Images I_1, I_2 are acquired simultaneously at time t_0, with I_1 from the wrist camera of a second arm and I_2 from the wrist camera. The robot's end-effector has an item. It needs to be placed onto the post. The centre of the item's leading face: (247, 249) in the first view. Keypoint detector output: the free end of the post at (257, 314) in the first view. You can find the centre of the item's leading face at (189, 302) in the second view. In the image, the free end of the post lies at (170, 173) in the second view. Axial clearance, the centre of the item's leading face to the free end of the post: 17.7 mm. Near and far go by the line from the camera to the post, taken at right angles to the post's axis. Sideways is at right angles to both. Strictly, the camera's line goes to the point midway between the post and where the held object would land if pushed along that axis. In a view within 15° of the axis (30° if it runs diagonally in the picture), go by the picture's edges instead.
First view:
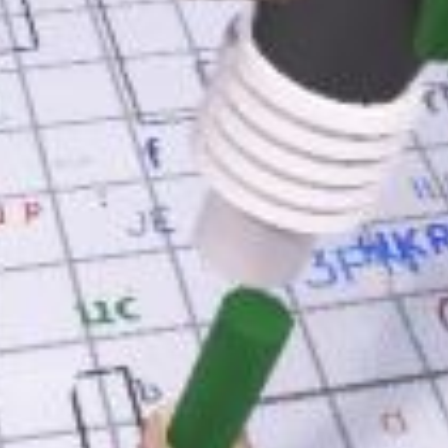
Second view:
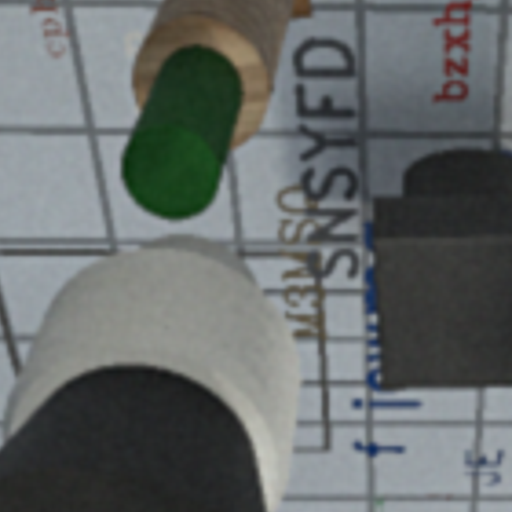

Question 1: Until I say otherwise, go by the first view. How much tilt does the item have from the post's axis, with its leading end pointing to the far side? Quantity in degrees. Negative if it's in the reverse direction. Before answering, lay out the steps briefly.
If it were straight, the item would be seen about 52° from end-on
It's seen about 52° from end-on
Its rear end leans 52 - 52 = 0°
Answer: 0
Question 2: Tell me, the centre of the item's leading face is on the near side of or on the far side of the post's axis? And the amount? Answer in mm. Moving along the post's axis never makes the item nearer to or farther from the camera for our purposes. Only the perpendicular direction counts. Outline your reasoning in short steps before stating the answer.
The first view: leading end at (247, 249), post at (257, 314)
The second view: leading end at (189, 302), post at (170, 173)
Let g be the gap along the axis, d the offset away from the first view's camera, and s the offset to the right in the first view
s ≈ -5.6 mm
In the first view it looks 8.3 mm out along the axis: 0.76 g + 0.64 d + 0.01 s = 8.3
In the second view it looks 7.2 mm across the axis (right is positive): -0.99 d + 0.15 s = 7.2
Solving: g = 17.8 mm, d = -8.1 mm
Answer: 8.1 mm to the near side
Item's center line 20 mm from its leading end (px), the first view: (291, 147)
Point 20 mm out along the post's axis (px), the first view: (298, 223)
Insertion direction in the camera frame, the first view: [-0.22, 0.70, 0.68]
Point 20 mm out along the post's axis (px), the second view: (146, 238)
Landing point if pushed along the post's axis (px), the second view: (206, 241)
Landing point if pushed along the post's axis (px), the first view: (212, 329)
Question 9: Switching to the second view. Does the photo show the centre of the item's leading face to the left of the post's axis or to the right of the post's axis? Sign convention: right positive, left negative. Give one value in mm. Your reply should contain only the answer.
6.9
